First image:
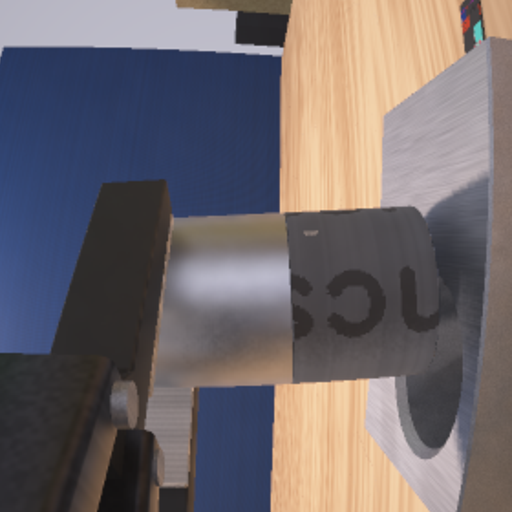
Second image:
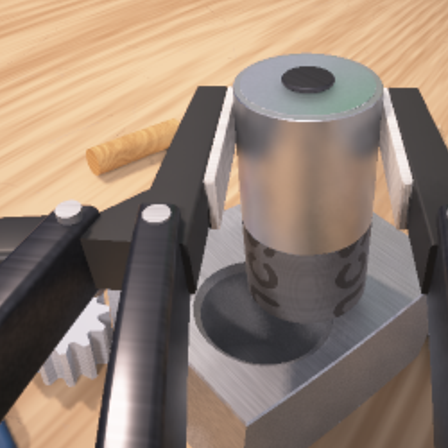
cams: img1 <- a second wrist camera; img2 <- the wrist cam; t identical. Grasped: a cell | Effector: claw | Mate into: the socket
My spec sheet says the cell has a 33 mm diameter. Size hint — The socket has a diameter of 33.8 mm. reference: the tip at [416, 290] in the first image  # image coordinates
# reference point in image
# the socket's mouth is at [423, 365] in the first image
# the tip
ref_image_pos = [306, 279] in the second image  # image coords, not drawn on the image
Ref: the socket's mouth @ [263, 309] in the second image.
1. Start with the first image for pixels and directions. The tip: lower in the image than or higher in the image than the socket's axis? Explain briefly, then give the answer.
Tip at [416, 290], socket at [423, 365]
Gap along the axis ≈ 3.1 mm
Pushed straight in, it lands at [430, 290]
Its miss has a component of 75.4 px up in the image
Scale that way ≈ 5.02 px/mm
Offset = 75.4 / 5.02 = 15.0 mm
Answer: Higher
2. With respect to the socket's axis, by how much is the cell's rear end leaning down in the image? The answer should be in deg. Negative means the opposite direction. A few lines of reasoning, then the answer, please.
Tip at [416, 290]
30 mm back along its center line: [263, 299]
If it were straight, that would be at [263, 284]
The difference has a component of 14.1 px down in the image
At about 5.25 px/mm, that's 14.1 / 5.25 = 2.7 mm
Its rear end leans asin(2.7 / 30) = 5° that way, so its tip points up in the image
Answer: 5
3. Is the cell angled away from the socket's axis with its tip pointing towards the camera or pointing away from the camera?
Towards
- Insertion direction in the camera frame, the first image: [1.00, 0.06, 0.03]
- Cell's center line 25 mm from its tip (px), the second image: [307, 210]
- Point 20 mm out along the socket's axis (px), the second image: [270, 257]
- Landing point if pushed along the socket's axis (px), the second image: [305, 286]
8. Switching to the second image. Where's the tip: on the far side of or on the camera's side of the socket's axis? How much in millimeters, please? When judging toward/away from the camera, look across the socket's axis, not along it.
11.3 mm to the far side
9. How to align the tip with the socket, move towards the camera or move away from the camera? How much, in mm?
11.3 mm towards
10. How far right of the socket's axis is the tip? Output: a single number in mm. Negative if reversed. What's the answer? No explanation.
10.2
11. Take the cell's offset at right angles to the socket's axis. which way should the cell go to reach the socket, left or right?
left
